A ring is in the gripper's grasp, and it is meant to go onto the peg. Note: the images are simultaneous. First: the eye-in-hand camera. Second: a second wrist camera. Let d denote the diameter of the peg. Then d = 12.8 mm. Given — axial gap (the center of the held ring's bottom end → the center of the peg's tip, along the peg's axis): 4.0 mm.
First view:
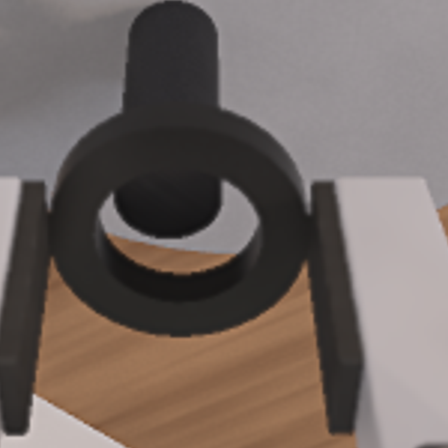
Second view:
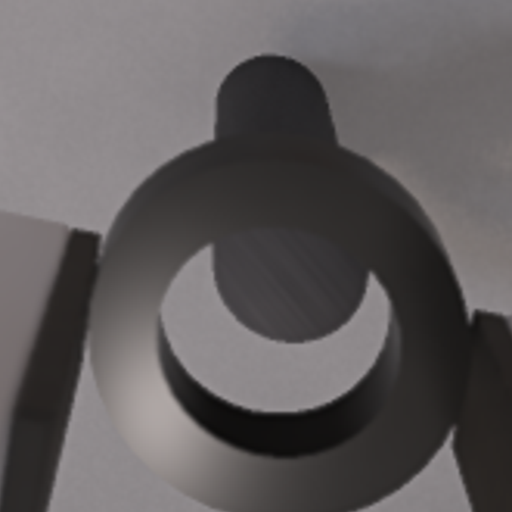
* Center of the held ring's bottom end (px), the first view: (179, 209)
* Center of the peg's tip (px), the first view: (168, 197)
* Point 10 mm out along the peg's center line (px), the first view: (166, 253)
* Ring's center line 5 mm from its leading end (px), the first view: (178, 236)
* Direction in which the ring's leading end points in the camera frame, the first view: [0.03, -0.54, 0.84]
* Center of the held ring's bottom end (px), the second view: (273, 304)
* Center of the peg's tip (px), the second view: (290, 267)
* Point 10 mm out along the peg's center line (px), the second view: (298, 332)
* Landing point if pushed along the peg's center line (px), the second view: (271, 279)
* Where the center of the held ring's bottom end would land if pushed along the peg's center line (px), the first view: (179, 188)
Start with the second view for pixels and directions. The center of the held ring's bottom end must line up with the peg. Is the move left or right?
Right
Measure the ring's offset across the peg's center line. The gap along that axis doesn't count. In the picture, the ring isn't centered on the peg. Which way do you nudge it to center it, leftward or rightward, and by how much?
Rightward, 2 mm
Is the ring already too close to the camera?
No
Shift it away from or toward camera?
Toward
